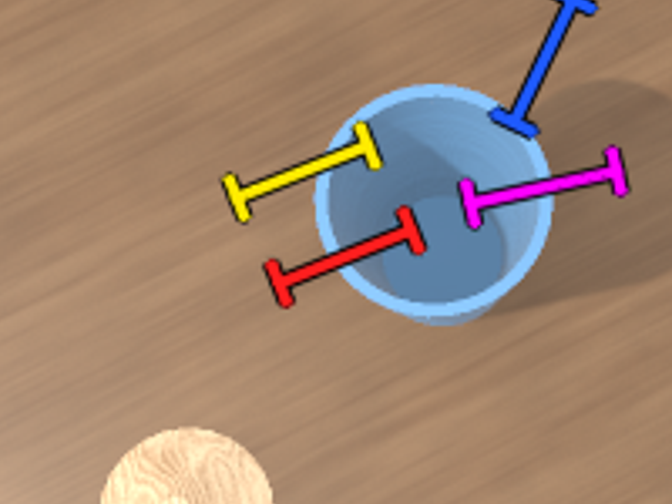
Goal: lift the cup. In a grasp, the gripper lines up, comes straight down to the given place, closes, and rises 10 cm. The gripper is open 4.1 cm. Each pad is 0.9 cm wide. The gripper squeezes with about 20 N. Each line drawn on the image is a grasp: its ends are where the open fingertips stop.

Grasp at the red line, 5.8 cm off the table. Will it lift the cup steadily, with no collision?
Yes.
